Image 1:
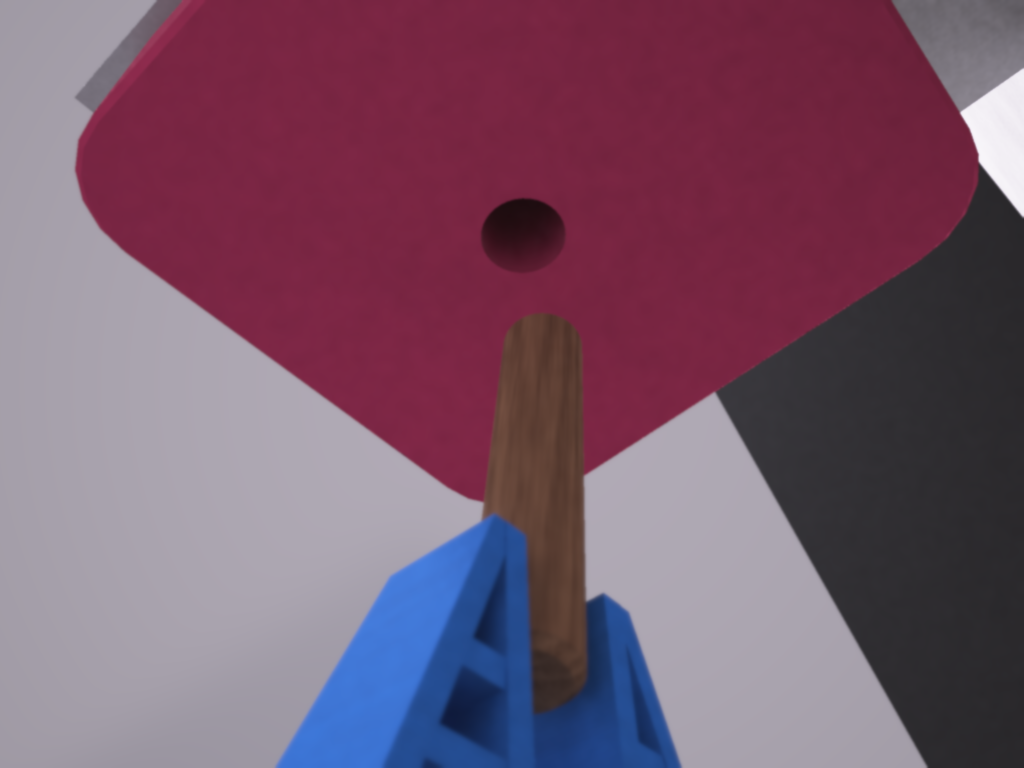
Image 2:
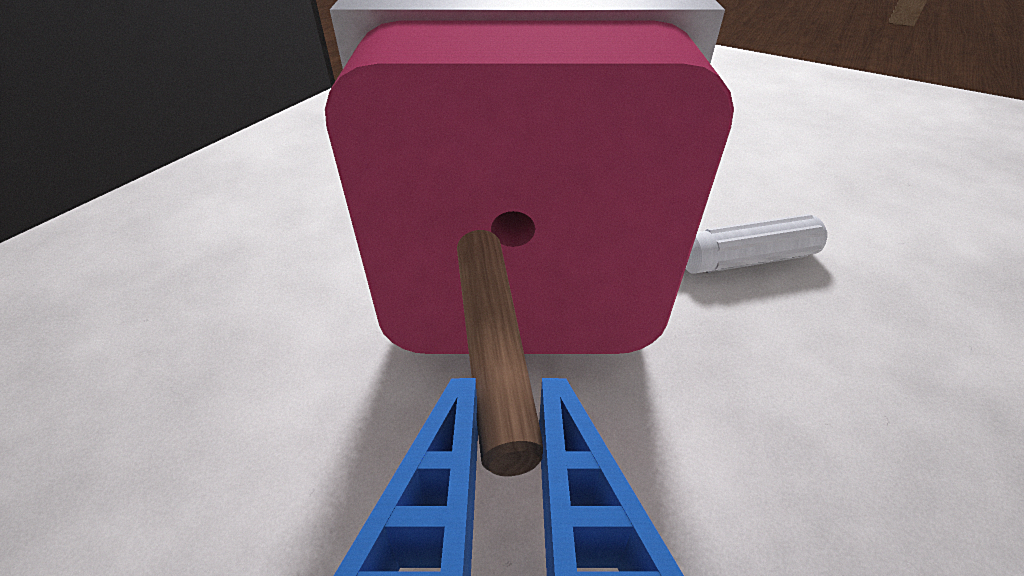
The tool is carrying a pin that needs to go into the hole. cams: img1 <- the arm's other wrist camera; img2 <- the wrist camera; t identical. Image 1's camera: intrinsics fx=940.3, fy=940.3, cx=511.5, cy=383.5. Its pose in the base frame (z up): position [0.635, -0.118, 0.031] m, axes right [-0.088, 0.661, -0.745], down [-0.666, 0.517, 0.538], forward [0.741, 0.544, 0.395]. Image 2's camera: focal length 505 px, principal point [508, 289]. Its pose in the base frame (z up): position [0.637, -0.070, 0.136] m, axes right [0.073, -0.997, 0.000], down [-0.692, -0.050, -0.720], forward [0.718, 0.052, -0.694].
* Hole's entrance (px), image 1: [523, 236]
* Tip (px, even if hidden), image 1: [542, 343]
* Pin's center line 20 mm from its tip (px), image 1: [537, 444]
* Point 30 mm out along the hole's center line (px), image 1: [538, 394]
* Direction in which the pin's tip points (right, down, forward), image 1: [0.06, -0.54, 0.84]
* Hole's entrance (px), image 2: [513, 229]
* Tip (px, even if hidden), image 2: [478, 244]
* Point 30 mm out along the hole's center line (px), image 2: [514, 326]
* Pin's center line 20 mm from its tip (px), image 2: [489, 313]
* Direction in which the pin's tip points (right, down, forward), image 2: [-0.15, -0.69, 0.71]
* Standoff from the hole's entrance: 10.7 mm
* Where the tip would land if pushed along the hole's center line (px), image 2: [480, 214]
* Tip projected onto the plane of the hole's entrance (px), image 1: [537, 293]
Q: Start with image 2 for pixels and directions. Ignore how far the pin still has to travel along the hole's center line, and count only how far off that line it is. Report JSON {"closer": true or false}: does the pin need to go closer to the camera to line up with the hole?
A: {"closer": false}
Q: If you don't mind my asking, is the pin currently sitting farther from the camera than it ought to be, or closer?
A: closer
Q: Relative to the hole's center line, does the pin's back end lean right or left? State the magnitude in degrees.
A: 8° right
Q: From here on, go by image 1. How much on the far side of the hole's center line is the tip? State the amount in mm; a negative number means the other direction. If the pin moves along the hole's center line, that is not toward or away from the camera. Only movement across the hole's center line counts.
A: 8.4
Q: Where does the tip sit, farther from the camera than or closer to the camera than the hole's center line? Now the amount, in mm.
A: 8.4 mm farther
